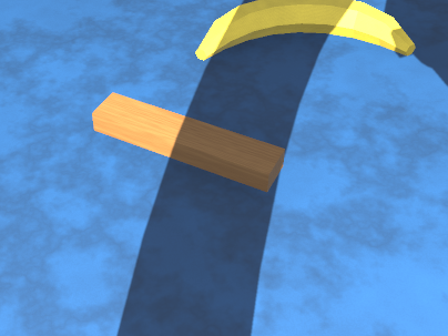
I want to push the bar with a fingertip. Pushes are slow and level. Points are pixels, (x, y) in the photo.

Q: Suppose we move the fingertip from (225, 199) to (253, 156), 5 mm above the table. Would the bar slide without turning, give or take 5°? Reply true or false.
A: false
